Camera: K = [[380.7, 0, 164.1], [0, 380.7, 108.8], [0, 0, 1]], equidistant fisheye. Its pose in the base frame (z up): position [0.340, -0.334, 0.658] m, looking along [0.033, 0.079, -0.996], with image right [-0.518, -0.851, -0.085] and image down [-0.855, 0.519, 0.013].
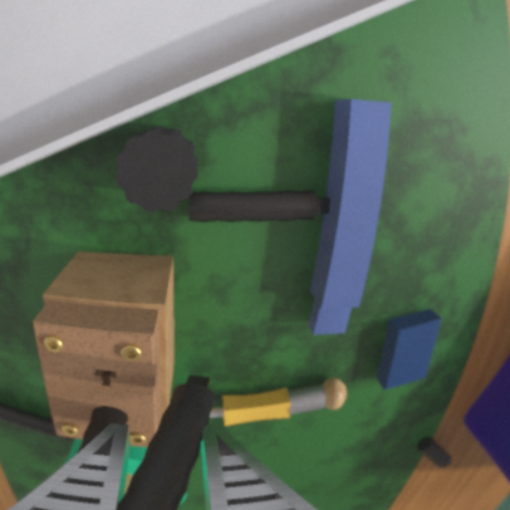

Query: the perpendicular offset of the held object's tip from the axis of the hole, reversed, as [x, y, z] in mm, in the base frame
[10.6, 21.9, 0.0]
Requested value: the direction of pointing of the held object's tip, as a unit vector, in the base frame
[-0.10, -0.18, -0.98]
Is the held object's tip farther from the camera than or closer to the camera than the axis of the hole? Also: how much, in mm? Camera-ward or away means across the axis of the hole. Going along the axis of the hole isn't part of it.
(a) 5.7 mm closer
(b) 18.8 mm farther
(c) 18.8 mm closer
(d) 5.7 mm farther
a
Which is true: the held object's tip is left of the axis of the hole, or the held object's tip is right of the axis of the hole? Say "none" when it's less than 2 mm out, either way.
Right
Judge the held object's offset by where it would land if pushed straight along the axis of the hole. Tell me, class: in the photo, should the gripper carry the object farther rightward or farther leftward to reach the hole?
It should carry it farther leftward.
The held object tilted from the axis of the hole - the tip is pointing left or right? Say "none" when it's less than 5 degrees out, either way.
Right
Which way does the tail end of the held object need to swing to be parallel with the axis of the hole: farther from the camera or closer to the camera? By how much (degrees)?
2 degrees closer
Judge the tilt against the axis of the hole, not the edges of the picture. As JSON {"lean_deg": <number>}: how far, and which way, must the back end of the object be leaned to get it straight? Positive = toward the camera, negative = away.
{"lean_deg": 2}
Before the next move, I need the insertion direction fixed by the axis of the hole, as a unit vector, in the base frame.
[0.00, 0.00, -1.00]
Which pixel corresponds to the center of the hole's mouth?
x=105, y=378
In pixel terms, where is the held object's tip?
x=199, y=382
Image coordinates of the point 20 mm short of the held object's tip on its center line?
x=178, y=438
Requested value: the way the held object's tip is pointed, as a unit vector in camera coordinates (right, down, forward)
[0.29, -0.02, 0.96]
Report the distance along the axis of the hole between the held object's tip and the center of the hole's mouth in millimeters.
1.9 mm
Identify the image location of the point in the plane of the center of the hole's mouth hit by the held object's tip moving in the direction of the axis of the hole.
x=199, y=378
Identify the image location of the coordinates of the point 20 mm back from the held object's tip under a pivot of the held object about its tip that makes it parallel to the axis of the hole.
x=198, y=440
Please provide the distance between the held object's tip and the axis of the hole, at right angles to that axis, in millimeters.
24.3
